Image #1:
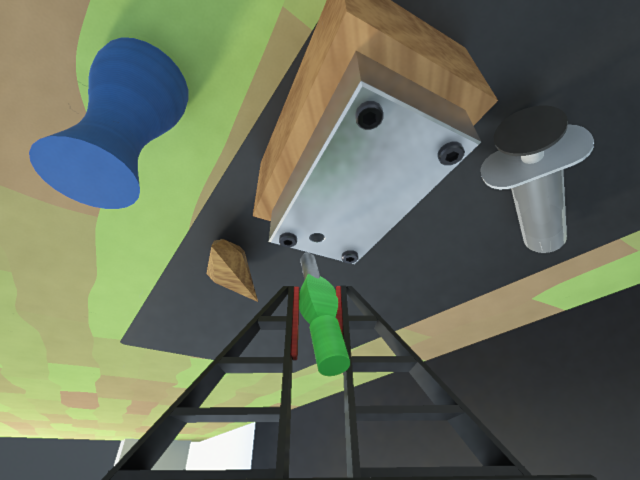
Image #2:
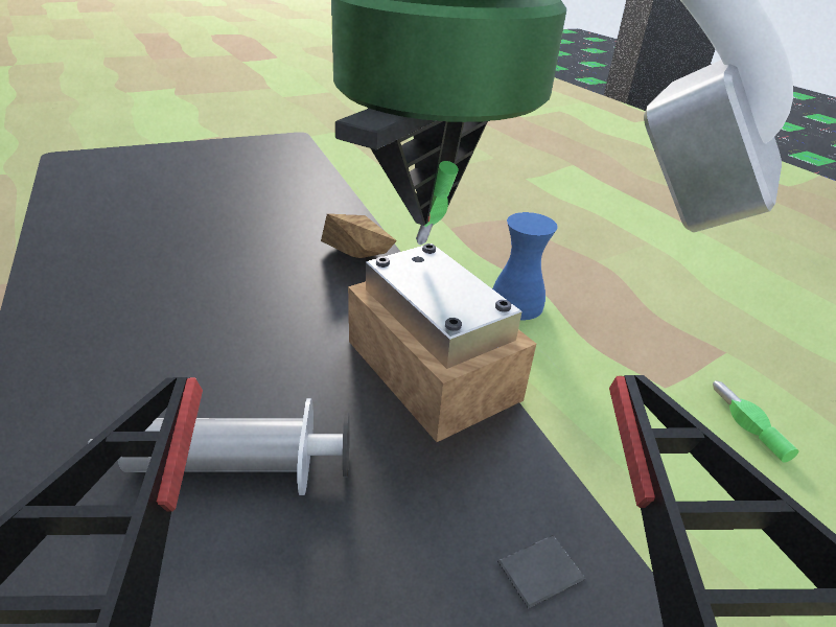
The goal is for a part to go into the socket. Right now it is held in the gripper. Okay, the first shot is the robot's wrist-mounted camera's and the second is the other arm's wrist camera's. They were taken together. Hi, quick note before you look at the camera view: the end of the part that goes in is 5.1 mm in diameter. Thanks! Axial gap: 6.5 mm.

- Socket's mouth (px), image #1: (317, 237)
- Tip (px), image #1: (306, 255)
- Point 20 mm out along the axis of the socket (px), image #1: (317, 287)
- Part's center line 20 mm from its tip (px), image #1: (316, 294)
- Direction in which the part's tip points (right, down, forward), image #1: [-0.18, -0.56, 0.81]
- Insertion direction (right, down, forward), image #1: [-0.01, -0.81, 0.58]
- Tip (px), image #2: (420, 242)
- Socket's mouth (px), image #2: (418, 259)
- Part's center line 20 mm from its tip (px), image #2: (431, 211)
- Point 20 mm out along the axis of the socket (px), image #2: (420, 219)
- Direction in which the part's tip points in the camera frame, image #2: [-0.24, 0.56, 0.79]
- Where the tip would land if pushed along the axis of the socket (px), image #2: (419, 255)
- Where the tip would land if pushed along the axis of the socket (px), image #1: (307, 240)

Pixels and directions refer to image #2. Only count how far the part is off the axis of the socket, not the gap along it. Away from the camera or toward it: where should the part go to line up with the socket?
Toward it

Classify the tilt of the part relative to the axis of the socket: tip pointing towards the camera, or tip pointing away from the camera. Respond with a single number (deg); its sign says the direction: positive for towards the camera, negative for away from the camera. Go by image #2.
-18.3

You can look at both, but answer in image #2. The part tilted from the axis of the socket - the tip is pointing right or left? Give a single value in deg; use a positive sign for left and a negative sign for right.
+12.0

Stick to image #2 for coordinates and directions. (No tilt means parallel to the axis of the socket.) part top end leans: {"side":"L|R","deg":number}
{"side":"R","deg":12.0}

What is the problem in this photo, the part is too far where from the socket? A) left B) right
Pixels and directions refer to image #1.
A

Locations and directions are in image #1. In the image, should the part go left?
No
